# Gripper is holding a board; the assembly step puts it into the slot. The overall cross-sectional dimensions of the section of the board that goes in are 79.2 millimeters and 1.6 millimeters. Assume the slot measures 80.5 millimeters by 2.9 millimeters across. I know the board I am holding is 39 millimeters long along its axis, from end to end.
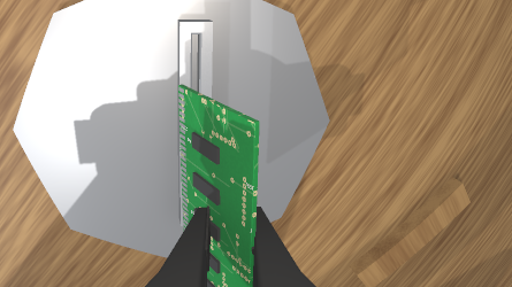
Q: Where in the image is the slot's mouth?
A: (195, 133)
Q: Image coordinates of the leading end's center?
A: (183, 191)
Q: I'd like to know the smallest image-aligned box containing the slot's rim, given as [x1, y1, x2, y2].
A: [192, 35, 200, 215]
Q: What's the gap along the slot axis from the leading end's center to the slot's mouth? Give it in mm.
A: 27.0 mm
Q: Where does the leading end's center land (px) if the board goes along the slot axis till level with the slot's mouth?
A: (175, 159)
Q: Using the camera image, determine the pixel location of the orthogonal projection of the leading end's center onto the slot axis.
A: (206, 161)
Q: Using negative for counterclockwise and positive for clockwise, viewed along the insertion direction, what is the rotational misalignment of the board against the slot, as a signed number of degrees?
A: -2°
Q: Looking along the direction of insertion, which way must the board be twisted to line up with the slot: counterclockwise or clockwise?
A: clockwise
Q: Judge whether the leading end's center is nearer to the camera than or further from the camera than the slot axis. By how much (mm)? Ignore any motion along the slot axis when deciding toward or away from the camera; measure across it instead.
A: further, 9.1 mm
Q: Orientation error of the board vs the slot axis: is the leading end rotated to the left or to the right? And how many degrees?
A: left, 21 degrees
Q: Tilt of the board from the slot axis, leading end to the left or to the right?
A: left
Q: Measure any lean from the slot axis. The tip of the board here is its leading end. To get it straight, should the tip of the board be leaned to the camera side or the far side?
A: Lean it 7° to the far side.
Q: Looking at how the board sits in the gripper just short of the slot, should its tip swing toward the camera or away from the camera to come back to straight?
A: Its tip should swing 7° away from the camera.
